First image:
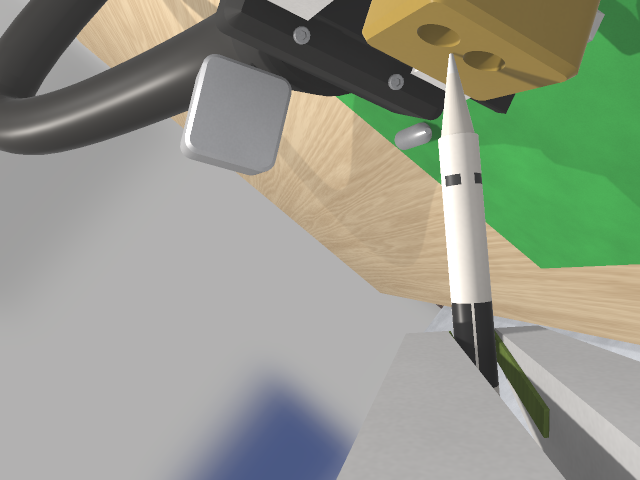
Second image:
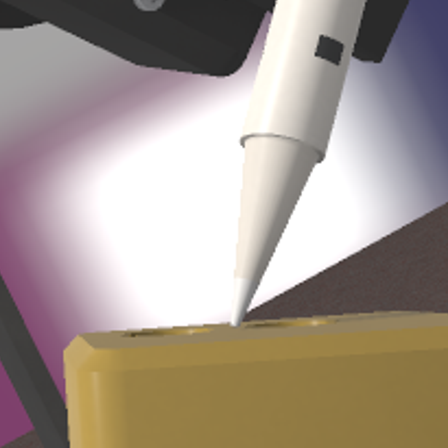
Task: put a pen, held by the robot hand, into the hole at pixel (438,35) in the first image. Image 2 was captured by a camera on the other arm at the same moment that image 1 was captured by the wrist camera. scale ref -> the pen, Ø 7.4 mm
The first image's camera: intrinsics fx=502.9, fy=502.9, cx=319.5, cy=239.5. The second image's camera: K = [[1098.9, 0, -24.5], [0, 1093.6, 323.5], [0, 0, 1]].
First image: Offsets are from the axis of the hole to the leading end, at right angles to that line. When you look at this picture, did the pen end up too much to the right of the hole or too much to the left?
right
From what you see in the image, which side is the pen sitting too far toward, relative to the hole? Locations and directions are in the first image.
The right
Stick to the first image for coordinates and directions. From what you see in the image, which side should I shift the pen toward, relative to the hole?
The left
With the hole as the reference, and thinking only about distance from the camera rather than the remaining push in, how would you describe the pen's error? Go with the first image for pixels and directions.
Further from the camera than the target
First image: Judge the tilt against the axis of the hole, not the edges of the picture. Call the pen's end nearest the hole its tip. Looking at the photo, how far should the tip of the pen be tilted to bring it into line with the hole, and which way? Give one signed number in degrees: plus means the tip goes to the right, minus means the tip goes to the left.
22°
